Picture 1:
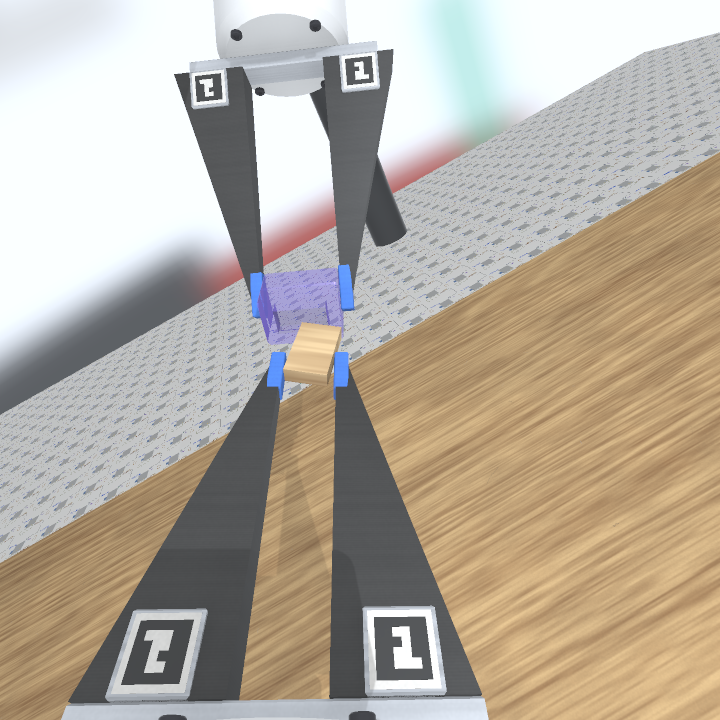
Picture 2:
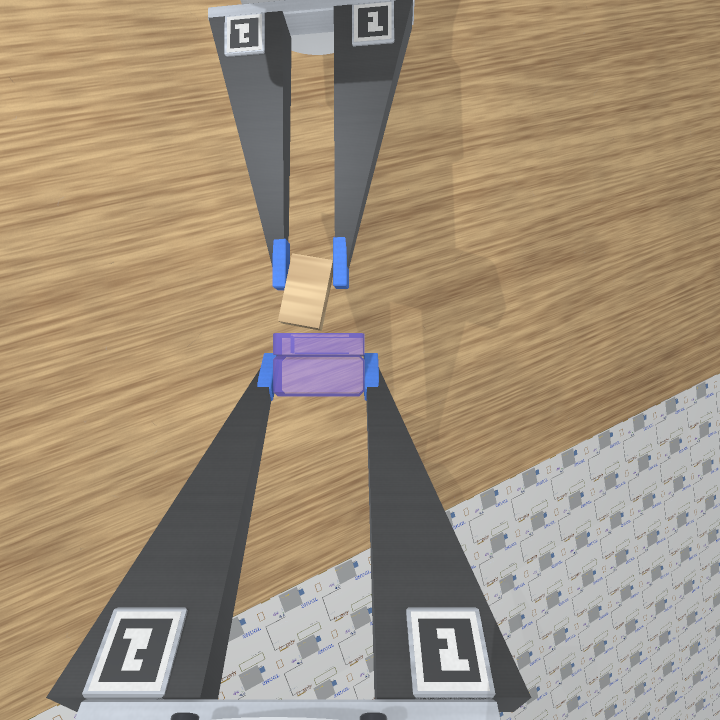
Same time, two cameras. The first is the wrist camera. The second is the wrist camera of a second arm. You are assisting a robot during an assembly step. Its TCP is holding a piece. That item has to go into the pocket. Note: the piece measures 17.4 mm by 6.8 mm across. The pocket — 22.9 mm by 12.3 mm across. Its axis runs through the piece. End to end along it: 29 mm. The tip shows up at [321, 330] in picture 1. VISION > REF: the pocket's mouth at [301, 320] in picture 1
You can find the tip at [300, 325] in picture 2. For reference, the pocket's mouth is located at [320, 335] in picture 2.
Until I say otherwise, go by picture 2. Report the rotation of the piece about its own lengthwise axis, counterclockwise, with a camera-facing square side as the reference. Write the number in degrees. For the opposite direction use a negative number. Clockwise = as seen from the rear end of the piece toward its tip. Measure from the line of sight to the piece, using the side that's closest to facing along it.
-15
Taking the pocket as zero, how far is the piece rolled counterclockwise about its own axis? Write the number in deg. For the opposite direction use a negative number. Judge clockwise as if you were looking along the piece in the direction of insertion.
-6
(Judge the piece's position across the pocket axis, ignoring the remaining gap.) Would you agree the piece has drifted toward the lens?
No
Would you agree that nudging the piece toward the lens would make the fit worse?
No
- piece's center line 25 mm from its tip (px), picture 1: [307, 371]
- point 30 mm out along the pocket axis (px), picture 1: [295, 367]
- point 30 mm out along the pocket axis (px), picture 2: [320, 262]
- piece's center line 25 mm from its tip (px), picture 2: [312, 267]
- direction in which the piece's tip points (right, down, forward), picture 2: [-0.19, 0.98, -0.06]
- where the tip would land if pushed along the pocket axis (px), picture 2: [300, 336]
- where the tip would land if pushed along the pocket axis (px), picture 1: [322, 324]
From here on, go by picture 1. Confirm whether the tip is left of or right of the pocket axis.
right
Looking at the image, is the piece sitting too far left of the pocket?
No
